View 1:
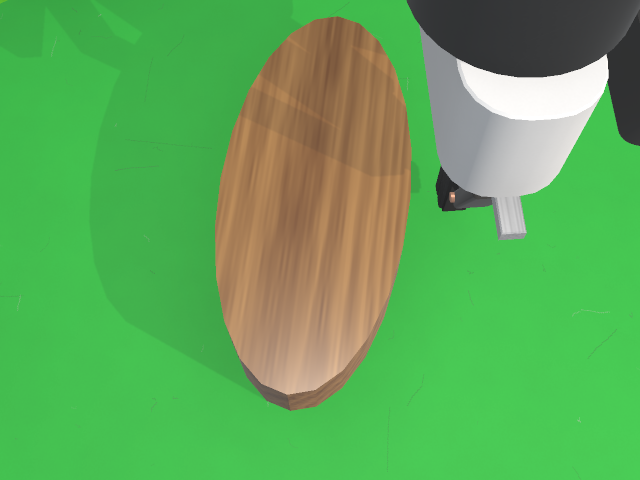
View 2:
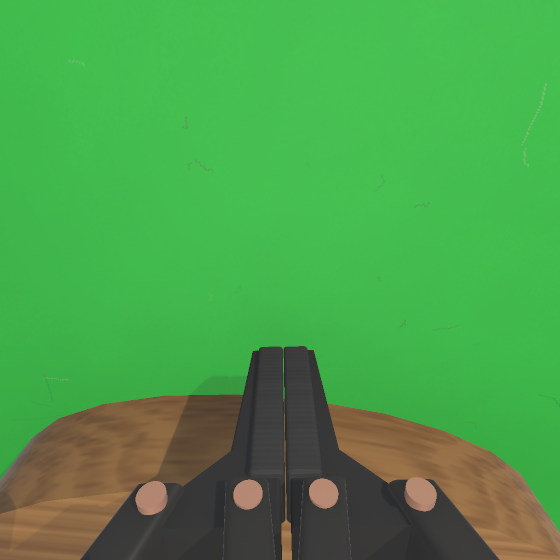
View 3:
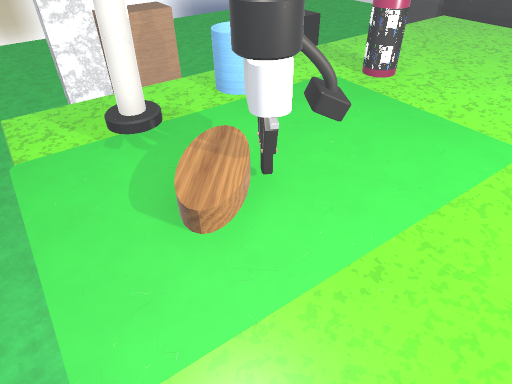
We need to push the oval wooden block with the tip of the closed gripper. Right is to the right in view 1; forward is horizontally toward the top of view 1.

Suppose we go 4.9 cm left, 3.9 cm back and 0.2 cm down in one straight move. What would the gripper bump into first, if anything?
The oval wooden block
